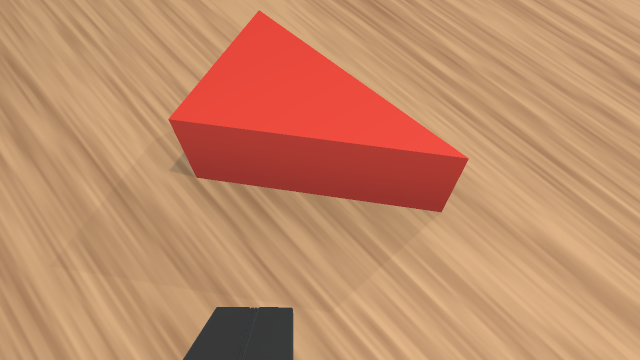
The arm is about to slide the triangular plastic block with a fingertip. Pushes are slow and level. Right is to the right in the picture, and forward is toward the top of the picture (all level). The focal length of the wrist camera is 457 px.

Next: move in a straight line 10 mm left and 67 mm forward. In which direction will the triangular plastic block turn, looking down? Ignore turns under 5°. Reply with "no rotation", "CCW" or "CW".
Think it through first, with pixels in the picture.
The push goes from (254, 324) to (239, 127).
In the picture, it goes mostly up.
The center of mass is at (296, 123). Projected to the push's height, it's at (297, 135).
The push's line passes left of the center of mass.
Pushing up, left of the center of mass, turns it clockwise.
Answer: CW

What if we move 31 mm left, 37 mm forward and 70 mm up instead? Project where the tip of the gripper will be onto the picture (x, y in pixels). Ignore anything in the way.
(52, 37)
